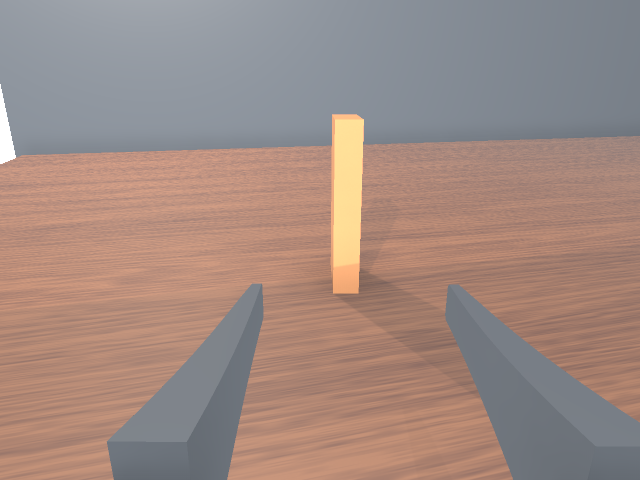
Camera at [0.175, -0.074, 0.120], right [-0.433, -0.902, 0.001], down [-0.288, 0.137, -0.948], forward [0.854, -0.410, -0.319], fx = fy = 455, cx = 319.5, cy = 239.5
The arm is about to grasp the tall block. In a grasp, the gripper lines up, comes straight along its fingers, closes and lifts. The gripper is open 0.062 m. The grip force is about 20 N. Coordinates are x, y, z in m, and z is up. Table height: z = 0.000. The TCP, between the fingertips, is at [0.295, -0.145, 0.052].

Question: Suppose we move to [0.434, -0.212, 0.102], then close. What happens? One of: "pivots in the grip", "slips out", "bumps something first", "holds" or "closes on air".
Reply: holds

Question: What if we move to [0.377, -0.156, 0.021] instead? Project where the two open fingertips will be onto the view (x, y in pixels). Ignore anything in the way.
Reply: [233, 285] and [352, 285]

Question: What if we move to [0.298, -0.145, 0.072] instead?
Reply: [257, 239] and [446, 240]
